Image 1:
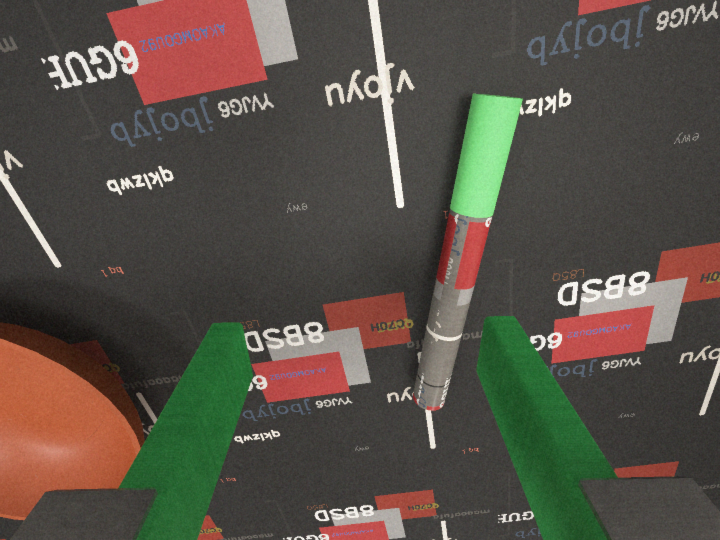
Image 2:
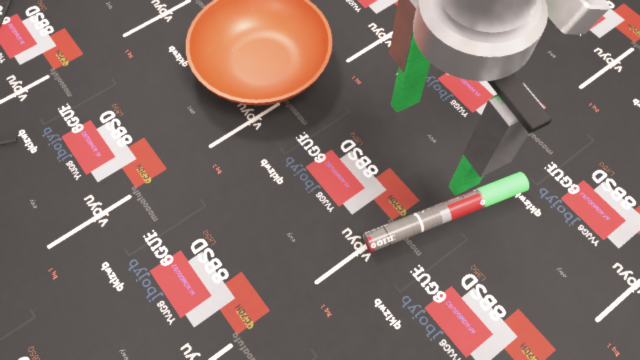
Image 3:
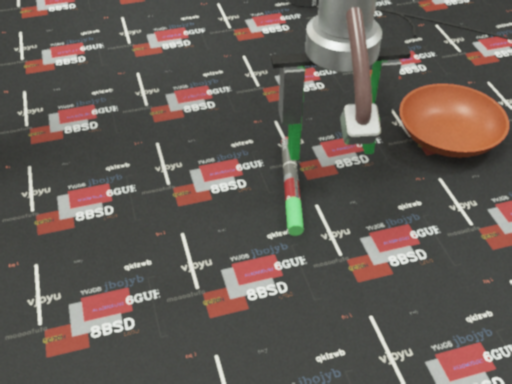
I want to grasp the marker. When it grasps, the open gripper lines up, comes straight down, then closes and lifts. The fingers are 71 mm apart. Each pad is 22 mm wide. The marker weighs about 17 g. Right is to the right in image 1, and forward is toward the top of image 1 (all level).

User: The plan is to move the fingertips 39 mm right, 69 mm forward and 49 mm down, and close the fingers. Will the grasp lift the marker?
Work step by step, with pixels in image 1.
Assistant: Open fingertips: (373, 95) and (582, 90)
Their height above the table: 5 mm
Way in: clear.
The fingers overlap it by 11 mm from their tips.
Width at the pads: 15 mm
Once gripped, the pads press on it head-on.
Weight: about 17 g
Center of mass: (456, 277), 66 mm horizontally from the middle of where it's gripped
The pads can hold that.
Answer: Yes.
